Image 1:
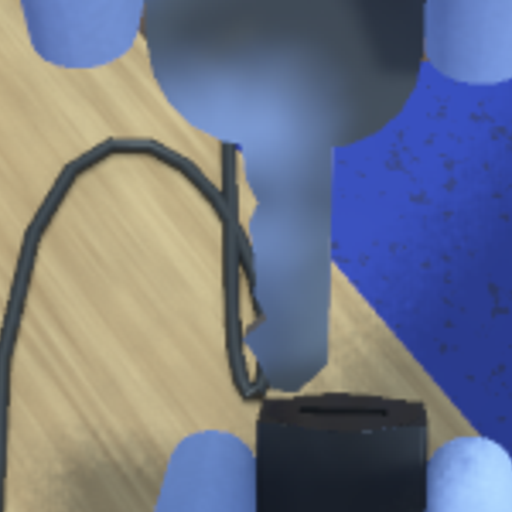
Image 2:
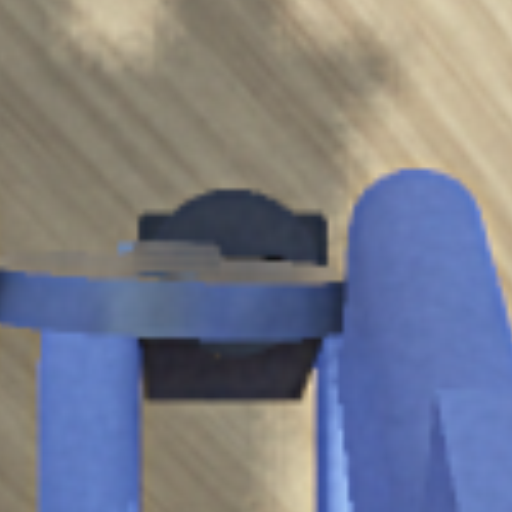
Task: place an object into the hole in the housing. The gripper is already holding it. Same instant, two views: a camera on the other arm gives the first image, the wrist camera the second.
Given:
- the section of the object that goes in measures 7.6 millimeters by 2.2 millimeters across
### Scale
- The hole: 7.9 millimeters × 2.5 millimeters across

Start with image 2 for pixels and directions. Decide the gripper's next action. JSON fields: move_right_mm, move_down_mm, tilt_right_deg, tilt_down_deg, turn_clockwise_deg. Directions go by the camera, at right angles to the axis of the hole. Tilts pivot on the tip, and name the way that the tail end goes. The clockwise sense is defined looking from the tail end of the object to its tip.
{"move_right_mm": 5.2, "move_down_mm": 0.8, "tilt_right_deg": 0, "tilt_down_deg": -18, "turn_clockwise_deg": -2}
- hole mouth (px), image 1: (343, 411)
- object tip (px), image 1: (286, 385)
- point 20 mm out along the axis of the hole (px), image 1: (348, 188)
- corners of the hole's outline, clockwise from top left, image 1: (299, 407), (386, 409), (387, 416), (298, 414)
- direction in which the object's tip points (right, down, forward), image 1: [-0.03, 0.87, 0.50]
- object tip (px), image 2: (167, 254)
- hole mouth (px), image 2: (233, 271)
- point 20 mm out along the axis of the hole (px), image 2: (241, 202)
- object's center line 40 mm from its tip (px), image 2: (165, 301)
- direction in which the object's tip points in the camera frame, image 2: [-0.03, 0.03, 1.00]
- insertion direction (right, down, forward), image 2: [-0.03, 0.34, 0.94]
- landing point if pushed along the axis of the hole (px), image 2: (167, 260)
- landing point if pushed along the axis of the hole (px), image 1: (285, 407)
